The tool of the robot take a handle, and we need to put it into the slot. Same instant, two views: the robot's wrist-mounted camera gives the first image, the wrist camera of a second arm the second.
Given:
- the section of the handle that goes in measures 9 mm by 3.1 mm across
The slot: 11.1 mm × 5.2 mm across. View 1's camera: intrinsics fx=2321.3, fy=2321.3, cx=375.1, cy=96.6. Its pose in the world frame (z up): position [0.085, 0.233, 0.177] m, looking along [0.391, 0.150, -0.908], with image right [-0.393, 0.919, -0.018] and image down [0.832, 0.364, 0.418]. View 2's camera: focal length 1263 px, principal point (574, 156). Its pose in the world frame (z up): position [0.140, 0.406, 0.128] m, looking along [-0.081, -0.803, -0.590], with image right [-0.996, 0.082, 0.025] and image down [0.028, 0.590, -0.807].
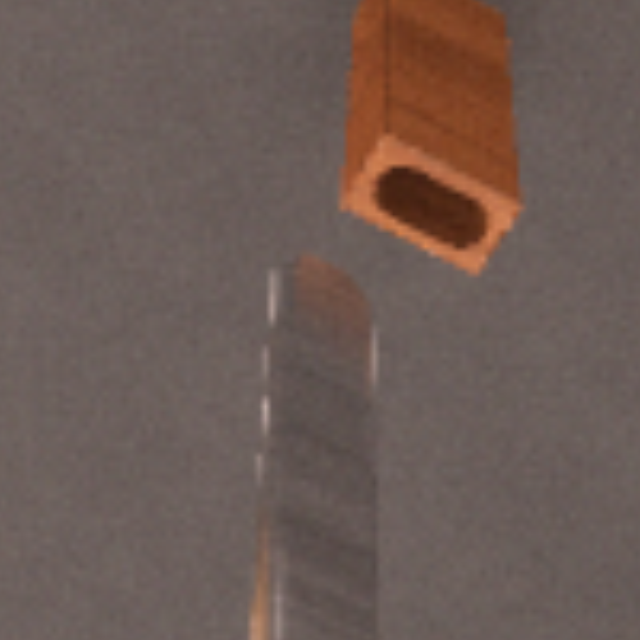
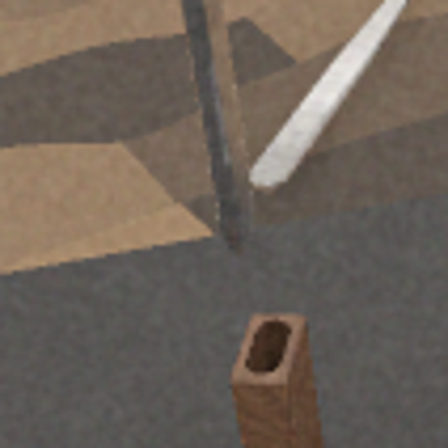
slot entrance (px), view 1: (431, 207)
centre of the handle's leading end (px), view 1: (322, 272)
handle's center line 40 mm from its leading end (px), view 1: (316, 565)
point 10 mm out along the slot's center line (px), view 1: (432, 262)
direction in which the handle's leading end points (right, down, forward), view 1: [-0.01, -0.42, 0.91]
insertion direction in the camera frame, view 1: [0.02, -0.42, 0.91]
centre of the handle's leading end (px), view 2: (242, 243)
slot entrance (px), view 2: (268, 346)
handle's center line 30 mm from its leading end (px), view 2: (213, 71)
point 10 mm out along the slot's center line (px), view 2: (260, 295)
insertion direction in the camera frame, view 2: [-0.03, 0.81, 0.59]
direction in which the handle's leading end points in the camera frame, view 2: [-0.03, 0.79, 0.61]
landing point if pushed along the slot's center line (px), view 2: (253, 307)
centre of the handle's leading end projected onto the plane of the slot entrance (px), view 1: (327, 202)
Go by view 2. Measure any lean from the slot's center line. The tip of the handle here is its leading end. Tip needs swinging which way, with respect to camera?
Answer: Toward the camera.
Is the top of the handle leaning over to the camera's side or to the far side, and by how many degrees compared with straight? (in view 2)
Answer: To the camera's side, 2 degrees.
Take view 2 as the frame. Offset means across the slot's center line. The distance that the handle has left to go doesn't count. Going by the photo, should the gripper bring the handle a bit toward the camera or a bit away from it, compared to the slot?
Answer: A bit toward the camera, 9.0 mm.
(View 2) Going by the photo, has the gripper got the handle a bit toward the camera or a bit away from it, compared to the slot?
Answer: A bit away from the camera, 9.0 mm.
